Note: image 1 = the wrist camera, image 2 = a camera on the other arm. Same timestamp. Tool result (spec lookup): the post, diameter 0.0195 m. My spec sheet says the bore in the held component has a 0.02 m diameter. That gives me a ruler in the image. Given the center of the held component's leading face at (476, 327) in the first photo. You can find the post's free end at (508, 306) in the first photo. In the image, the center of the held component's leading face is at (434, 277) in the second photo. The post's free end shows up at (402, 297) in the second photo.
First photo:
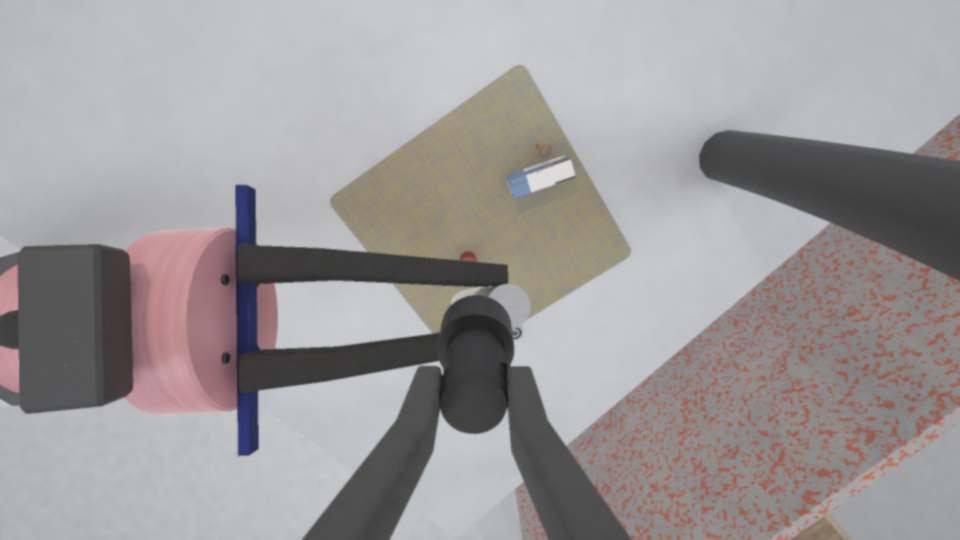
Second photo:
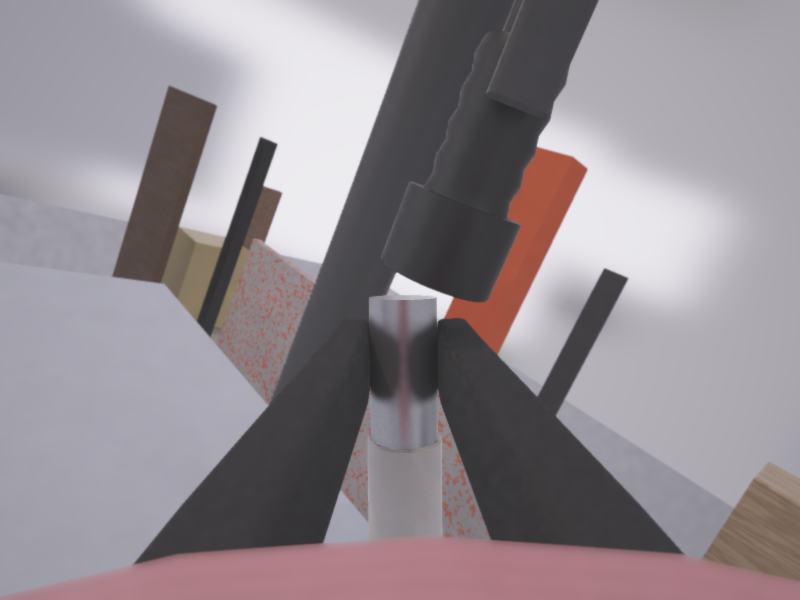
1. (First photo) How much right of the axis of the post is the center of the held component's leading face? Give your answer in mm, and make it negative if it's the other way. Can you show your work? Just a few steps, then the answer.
Leading end at (476, 327), post at (508, 306)
Gap along the axis ≈ 6.0 mm
Pushed straight on, it lands at (474, 327)
Its miss has a component of 34.4 px left
Scale that way ≈ 2.29 px/mm
Offset = 34.4 / 2.29 = 15.0 mm
Answer: -15.0
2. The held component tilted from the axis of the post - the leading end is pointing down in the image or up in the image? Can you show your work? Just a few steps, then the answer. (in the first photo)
Leading end at (476, 327)
50 mm back along its center line: (473, 395)
If it were straight, that would be at (503, 335)
The difference has a component of 60.8 px down in the image
At about 3.27 px/mm, that's 60.8 / 3.27 = 18.6 mm
Its tail end leans asin(18.6 / 50) = 22° that way, so its leading end points up in the image
Answer: up
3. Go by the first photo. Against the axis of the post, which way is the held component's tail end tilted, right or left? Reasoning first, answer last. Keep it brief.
Leading end at (476, 327)
50 mm back along its center line: (473, 395)
If it were straight, that would be at (503, 335)
The difference has a component of 26.7 px left
At about 3.17 px/mm, that's 26.7 / 3.17 = 8.4 mm
Its tail end leans asin(8.4 / 50) = 10° that way, so its leading end points right
Answer: left
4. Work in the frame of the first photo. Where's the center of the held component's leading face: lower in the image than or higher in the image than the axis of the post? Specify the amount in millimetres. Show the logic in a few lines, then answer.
Leading end at (476, 327), post at (508, 306)
Gap along the axis ≈ 6.0 mm
Pushed straight on, it lands at (474, 327)
Its miss has a component of 20.3 px down in the image
Scale that way ≈ 2.35 px/mm
Offset = 20.3 / 2.35 = 8.6 mm
Answer: lower, 8.6 mm
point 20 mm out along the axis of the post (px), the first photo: (520, 306)
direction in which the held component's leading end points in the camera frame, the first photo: [0.00, -0.30, 0.95]
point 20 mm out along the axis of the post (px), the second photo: (402, 226)
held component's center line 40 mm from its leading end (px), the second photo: (498, 121)
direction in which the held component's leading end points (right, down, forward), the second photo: [-0.35, 0.90, 0.26]
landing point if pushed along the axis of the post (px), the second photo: (434, 301)
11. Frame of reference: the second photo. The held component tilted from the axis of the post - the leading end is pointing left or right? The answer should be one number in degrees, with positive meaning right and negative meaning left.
-22
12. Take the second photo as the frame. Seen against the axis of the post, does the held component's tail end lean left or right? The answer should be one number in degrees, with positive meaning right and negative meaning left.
22
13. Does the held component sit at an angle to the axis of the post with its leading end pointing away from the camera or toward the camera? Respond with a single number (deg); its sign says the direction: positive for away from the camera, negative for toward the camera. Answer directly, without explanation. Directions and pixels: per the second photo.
11
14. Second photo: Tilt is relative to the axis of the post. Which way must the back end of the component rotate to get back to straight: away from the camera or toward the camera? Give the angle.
Away from the camera, 11°
